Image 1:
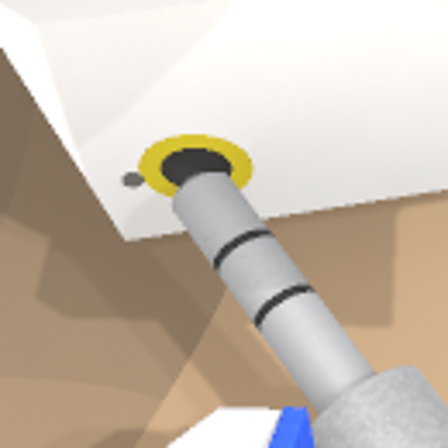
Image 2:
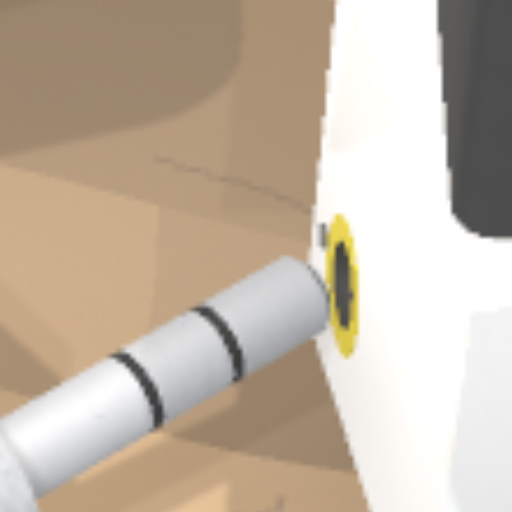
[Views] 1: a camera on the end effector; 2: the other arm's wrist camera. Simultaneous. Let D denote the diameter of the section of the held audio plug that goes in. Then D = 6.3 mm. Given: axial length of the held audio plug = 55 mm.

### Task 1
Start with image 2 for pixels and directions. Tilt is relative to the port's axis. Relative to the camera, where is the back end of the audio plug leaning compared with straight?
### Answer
Toward the camera

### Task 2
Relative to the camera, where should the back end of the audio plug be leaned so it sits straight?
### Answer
Away from the camera

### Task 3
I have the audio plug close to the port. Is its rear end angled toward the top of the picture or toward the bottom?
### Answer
Bottom

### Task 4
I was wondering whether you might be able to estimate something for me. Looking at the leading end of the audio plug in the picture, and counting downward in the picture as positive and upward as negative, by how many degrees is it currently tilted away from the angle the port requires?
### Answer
-24°

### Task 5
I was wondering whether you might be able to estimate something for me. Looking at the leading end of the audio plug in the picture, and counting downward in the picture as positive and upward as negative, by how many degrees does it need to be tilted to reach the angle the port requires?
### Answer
+24°
